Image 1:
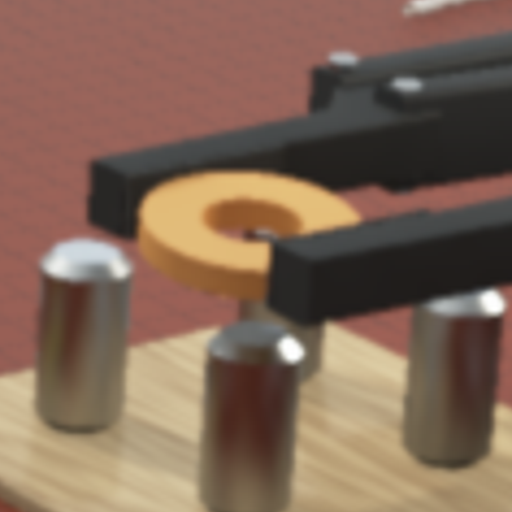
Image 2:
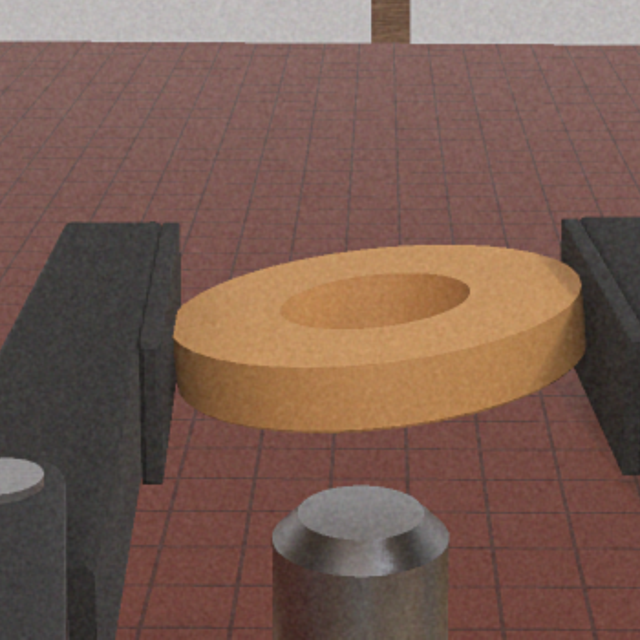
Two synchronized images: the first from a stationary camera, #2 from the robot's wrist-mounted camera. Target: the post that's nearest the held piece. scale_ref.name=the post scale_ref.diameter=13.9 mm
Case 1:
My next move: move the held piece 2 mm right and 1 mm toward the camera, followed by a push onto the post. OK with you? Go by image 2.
No. That move goes the wrong way. Swing the held piece's rear end 6° right and 2° toward the camera, pivoting on its leading end. Shift the held piece 2 mm left and 1 mm toward the camera. Then guide it straight on.
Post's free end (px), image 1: [255, 333]
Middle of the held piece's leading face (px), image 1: [249, 251]
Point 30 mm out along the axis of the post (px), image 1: [269, 135]
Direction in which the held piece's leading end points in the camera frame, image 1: [-0.09, 0.89, 0.45]
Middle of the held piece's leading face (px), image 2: [381, 360]
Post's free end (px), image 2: [360, 511]
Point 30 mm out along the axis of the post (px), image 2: [362, 139]
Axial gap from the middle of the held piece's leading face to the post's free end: 12 mm
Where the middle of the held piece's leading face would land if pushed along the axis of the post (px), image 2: [380, 507]
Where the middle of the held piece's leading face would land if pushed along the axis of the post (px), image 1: [243, 331]
